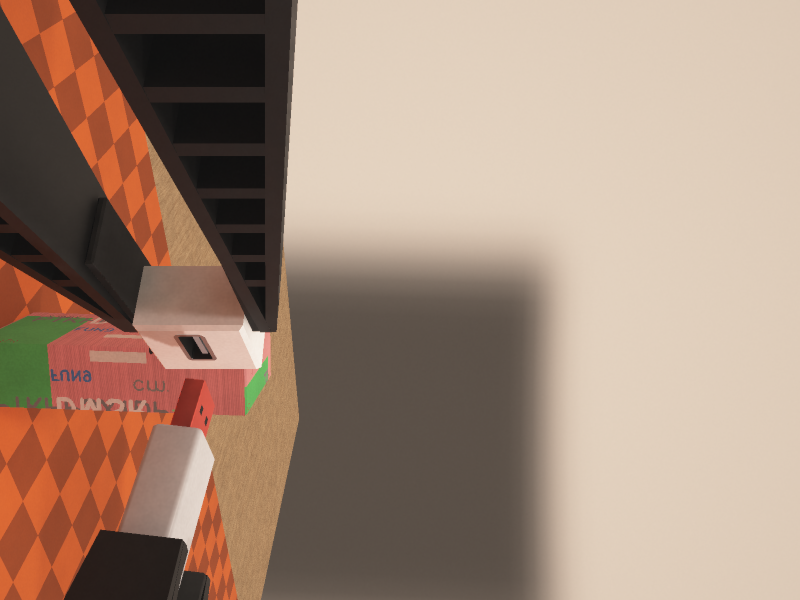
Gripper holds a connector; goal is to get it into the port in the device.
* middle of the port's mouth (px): (195, 348)
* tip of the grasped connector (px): (200, 391)
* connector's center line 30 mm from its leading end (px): (160, 524)
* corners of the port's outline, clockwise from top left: (177, 336), (200, 336), (213, 358), (191, 358)
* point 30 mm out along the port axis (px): (176, 477)
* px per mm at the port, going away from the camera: 1.7
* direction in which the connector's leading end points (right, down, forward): [0.11, -0.80, 0.59]
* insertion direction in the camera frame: [0.00, -0.88, 0.47]
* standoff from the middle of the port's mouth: 10.8 mm
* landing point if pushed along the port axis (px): (206, 347)
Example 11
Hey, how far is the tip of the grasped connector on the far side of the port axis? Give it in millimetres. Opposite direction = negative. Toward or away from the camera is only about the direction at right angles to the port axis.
-0.9
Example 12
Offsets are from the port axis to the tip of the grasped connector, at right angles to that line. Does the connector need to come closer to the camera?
No.
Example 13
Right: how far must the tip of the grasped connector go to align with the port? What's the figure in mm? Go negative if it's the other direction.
-2.4
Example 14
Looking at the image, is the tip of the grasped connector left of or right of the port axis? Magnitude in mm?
right, 2.4 mm
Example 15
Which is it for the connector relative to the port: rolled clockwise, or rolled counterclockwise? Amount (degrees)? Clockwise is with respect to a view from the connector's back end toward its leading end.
clockwise, 1.2 degrees
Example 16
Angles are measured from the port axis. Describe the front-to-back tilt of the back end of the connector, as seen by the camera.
Leaning toward the camera
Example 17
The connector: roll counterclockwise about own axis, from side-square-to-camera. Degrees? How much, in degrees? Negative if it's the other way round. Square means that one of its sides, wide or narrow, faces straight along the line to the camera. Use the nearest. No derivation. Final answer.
+18.8
